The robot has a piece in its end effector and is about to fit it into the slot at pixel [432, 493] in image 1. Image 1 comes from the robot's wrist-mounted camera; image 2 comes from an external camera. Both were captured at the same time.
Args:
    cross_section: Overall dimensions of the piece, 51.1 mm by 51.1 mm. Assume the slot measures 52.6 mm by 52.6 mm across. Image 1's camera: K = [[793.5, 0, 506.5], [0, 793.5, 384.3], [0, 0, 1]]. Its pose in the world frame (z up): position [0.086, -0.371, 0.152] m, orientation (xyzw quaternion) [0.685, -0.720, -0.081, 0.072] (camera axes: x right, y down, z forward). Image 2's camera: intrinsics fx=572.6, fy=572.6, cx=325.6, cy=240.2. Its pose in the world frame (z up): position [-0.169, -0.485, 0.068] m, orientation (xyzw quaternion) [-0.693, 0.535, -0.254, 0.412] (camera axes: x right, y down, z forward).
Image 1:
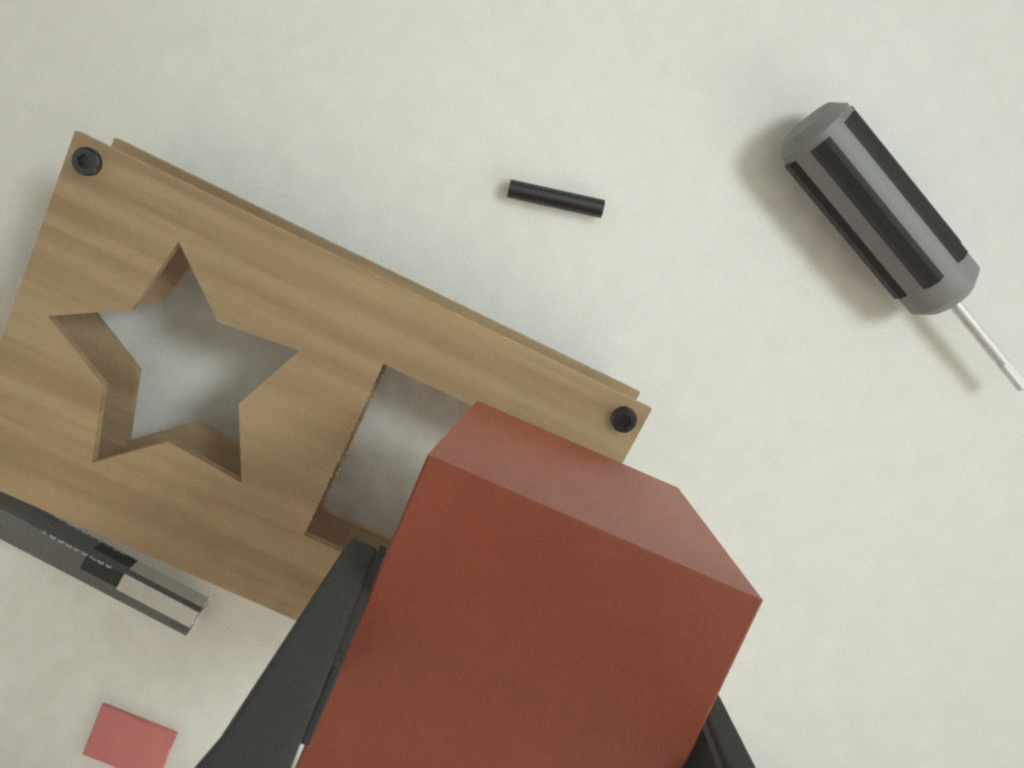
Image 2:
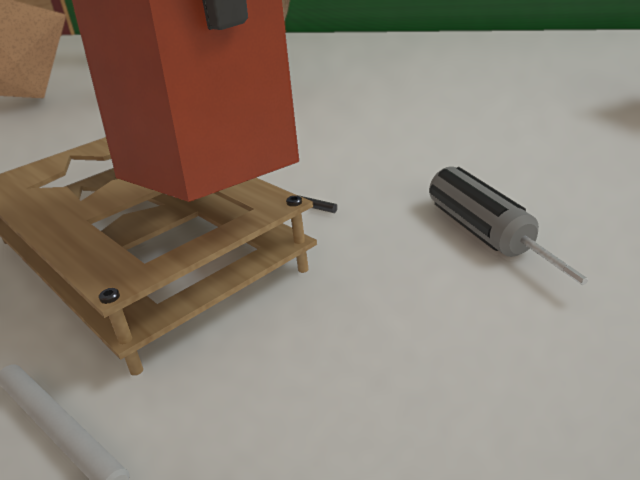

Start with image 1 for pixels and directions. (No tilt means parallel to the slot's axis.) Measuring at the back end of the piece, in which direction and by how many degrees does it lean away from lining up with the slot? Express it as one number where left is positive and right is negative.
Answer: +4°
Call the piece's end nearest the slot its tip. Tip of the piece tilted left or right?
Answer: Right
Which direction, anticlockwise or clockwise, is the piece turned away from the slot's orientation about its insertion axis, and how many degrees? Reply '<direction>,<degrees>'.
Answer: anticlockwise,3
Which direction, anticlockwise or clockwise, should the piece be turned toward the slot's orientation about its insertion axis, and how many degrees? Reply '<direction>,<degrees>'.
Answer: clockwise,3
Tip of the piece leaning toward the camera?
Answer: No
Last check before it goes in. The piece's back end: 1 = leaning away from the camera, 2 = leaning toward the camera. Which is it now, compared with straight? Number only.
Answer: 2
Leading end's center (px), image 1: (534, 541)
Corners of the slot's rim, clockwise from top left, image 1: (382, 363), (565, 449), (479, 613), (303, 535)
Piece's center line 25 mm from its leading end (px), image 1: (531, 574)
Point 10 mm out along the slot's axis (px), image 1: (428, 506)
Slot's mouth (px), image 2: (169, 214)
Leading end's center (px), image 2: (207, 170)
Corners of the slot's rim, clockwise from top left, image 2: (86, 220), (188, 176), (254, 208), (144, 263)
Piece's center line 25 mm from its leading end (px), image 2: (196, 106)
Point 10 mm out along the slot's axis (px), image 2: (164, 194)
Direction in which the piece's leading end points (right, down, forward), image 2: [0.09, 0.91, 0.41]
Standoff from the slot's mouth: 0.0246 m
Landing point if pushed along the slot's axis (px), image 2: (219, 224)
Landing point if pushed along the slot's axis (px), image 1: (531, 503)
